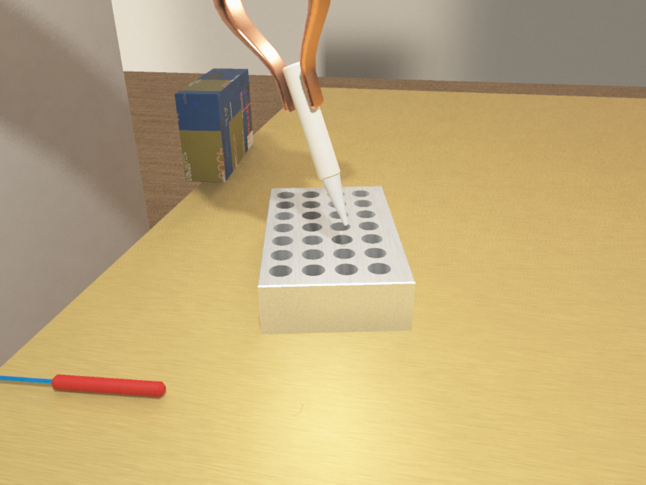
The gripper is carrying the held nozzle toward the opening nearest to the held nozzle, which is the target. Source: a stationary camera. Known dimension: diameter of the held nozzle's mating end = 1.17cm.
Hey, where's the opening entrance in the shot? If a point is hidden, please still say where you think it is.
x=344, y=253

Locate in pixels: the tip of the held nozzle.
x=345, y=224

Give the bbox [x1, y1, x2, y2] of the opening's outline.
[333, 248, 355, 259]

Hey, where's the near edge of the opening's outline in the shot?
x=344, y=259

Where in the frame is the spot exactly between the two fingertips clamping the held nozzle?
x=304, y=108

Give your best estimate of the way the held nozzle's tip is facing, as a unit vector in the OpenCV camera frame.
[0.31, 0.92, 0.24]

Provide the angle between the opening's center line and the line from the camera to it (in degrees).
62

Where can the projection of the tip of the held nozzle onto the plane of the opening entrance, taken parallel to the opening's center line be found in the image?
x=345, y=254

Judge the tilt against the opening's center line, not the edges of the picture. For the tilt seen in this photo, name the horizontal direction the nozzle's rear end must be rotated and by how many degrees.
Right, 18°

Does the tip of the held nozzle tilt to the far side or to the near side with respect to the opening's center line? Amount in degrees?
12 degrees to the near side

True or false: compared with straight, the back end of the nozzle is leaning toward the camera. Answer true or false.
false

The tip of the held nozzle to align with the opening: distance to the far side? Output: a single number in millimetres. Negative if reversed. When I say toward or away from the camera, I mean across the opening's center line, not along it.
+0.9
